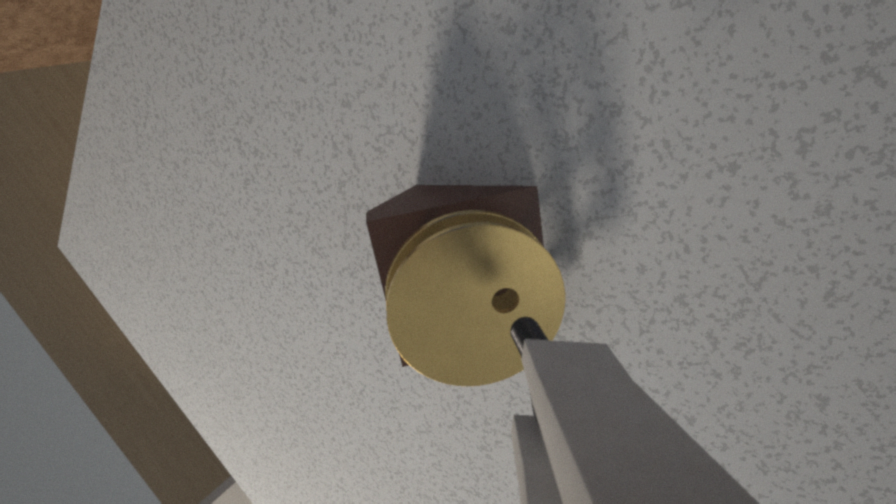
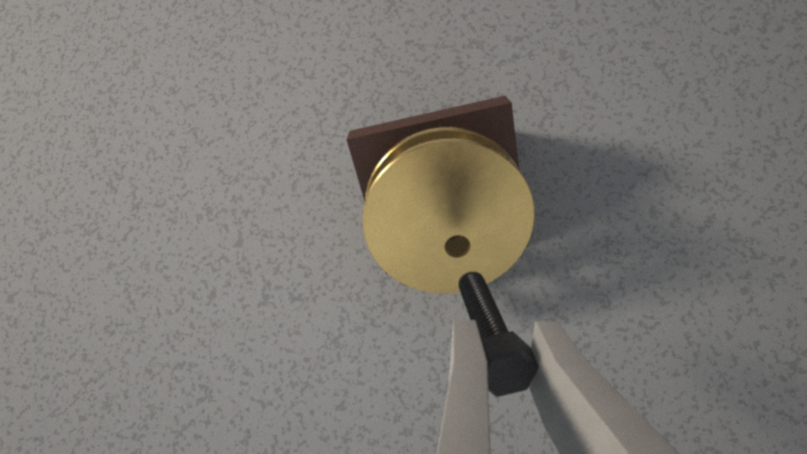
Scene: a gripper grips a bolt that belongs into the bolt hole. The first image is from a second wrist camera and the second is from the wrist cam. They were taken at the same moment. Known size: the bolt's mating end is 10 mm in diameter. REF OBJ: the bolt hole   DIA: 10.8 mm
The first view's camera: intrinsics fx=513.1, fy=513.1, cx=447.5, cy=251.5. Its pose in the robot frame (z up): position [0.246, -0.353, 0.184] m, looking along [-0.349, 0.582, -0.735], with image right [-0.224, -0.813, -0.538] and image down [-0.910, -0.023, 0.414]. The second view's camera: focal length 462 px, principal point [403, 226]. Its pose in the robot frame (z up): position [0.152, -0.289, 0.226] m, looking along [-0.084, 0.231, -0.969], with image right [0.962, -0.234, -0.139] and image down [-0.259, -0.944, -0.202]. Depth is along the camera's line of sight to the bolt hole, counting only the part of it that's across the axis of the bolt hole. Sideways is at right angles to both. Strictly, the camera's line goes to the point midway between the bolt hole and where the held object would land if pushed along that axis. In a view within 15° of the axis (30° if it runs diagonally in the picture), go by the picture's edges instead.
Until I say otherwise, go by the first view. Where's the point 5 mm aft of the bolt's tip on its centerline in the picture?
[528, 336]

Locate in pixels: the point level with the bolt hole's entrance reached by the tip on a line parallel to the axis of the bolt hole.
[506, 295]

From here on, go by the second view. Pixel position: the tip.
[471, 282]

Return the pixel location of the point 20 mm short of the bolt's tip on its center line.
[484, 315]

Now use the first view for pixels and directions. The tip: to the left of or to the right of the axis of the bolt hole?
right

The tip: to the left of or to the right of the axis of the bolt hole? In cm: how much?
0.12 cm right

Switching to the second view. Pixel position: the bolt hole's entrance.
[457, 246]

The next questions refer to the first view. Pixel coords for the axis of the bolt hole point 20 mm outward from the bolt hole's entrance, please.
[519, 327]

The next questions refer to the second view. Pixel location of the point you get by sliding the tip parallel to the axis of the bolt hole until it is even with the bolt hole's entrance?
[462, 246]

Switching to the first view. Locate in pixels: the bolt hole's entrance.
[505, 300]

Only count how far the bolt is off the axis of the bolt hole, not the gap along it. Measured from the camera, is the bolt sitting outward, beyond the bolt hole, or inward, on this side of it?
Inward

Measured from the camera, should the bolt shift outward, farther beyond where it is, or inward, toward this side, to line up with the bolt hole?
Outward

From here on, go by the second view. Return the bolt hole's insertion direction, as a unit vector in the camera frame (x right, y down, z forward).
[-0.01, -0.47, 0.88]

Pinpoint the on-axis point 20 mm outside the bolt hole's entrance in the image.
[463, 273]

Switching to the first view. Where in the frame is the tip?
[524, 329]
